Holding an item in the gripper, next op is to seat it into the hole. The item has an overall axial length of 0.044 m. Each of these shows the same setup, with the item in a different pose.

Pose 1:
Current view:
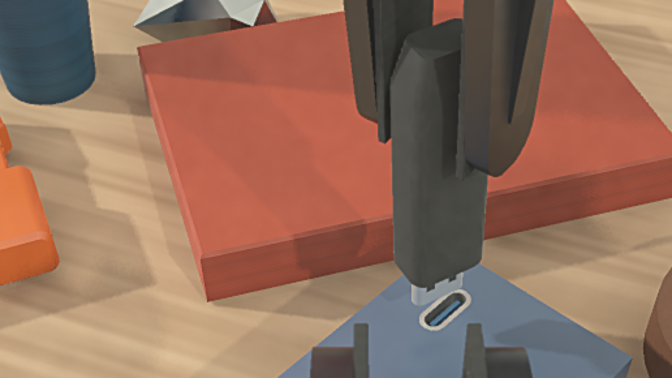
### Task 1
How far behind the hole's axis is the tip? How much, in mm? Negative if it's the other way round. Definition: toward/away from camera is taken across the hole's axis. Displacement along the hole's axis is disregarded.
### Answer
-2.3

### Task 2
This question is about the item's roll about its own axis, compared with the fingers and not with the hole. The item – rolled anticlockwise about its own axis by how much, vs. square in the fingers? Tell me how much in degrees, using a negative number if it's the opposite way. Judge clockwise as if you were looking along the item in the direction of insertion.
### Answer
-25

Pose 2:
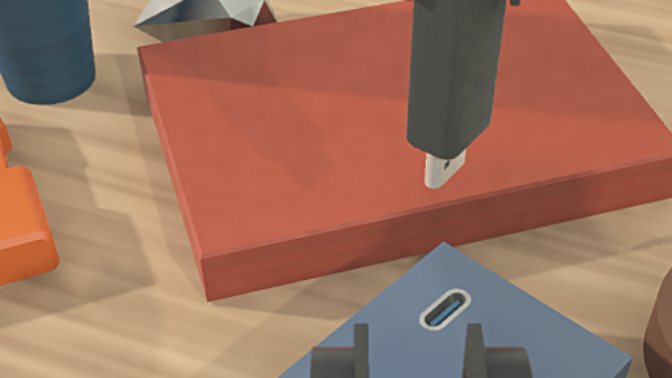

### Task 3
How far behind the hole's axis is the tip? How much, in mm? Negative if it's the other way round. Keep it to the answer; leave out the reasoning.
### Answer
5.0

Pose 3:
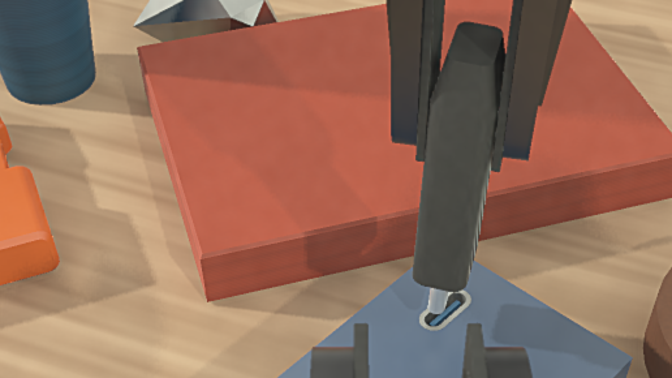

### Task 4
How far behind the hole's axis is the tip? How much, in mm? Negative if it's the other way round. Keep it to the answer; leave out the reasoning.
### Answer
-1.2

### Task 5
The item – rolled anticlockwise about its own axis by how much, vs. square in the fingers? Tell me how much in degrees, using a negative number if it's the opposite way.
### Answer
-3
